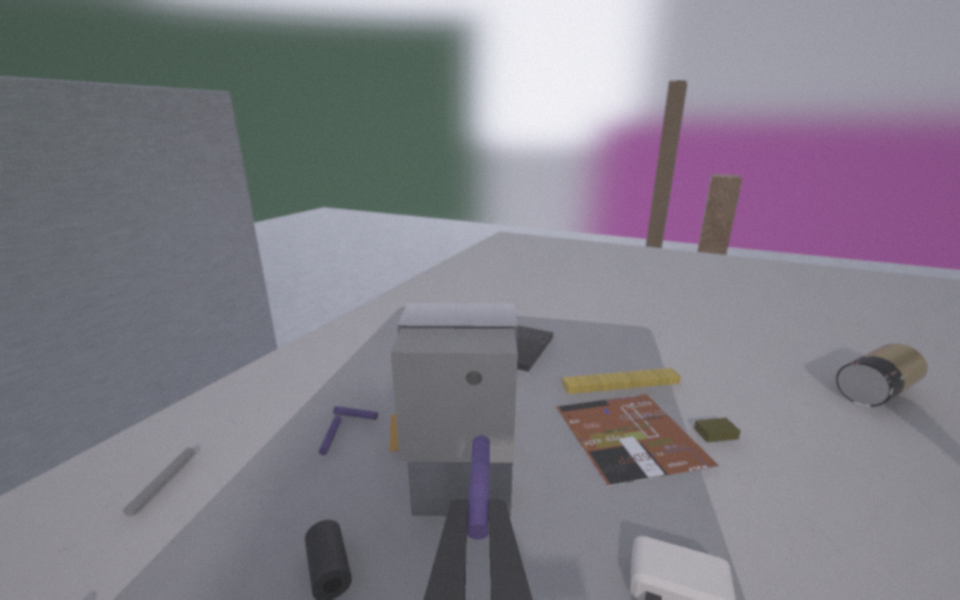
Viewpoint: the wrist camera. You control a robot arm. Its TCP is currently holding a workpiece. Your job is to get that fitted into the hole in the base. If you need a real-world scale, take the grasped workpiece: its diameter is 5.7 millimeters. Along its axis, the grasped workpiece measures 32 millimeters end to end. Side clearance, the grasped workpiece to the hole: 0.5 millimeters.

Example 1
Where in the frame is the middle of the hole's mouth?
(474,378)
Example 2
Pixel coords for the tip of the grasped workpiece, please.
(481,442)
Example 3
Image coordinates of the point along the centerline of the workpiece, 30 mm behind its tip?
(477,525)
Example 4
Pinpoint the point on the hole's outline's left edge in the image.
(465,377)
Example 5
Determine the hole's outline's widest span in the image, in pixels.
17 px
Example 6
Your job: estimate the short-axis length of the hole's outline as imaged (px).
14 px
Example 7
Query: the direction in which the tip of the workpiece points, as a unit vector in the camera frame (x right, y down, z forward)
[0.04, -0.41, 0.91]
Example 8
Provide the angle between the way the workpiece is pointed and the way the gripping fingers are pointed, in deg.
5.7°
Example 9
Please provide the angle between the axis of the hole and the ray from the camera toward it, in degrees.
32.0°
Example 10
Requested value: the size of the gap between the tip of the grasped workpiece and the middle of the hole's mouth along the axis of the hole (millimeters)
37.7 mm
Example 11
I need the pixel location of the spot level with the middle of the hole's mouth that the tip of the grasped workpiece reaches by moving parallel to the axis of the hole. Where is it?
(482,378)
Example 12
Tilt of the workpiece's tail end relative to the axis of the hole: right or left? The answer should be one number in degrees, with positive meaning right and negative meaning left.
-1.2
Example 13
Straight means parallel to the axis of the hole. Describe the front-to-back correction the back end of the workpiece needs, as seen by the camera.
Leaning toward the camera
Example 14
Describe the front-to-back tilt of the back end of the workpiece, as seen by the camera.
Leaning away from the camera
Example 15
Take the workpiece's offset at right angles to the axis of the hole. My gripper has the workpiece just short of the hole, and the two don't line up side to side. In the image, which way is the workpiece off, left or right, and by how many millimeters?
Right, 3.3 mm
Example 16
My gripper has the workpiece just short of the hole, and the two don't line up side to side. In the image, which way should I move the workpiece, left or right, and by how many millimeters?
Left, 3.3 mm
